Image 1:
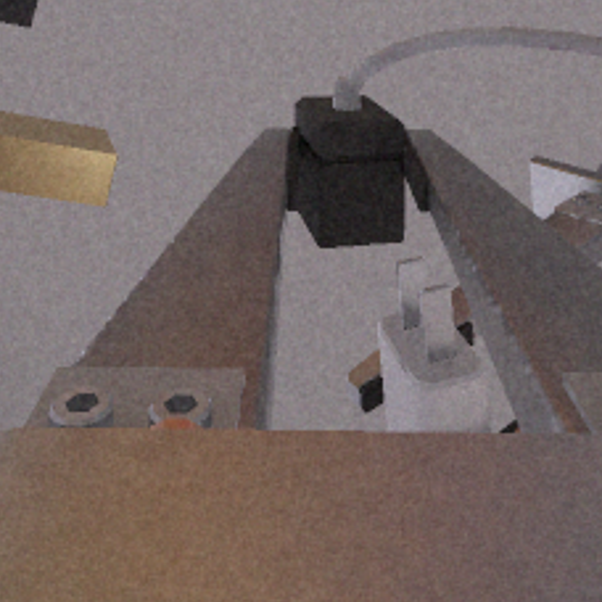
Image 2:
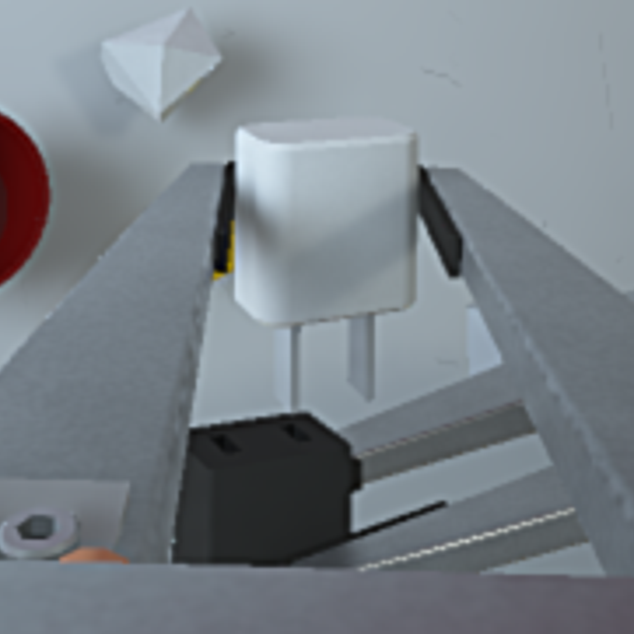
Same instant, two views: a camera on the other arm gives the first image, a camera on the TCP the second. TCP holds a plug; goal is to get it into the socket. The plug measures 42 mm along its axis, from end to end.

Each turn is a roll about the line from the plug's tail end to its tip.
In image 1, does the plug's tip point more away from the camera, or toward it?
Toward
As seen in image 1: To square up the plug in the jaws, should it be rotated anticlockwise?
Yes
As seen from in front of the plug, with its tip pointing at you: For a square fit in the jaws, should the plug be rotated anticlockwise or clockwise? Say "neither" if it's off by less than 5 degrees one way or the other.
Anticlockwise
